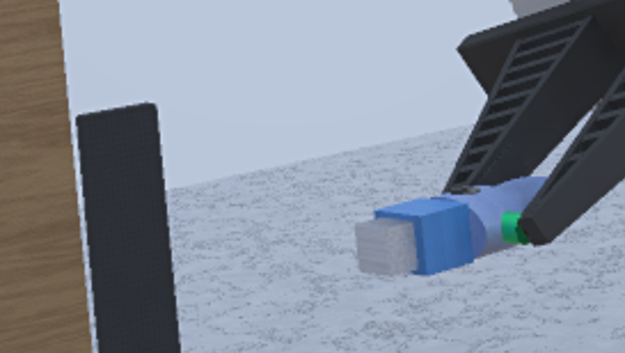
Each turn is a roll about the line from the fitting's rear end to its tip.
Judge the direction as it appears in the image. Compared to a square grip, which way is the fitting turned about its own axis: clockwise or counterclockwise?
clockwise
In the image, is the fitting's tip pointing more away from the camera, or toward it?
toward
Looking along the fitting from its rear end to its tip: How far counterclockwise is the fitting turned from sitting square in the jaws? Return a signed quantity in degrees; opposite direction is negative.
14
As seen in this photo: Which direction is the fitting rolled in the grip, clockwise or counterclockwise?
clockwise
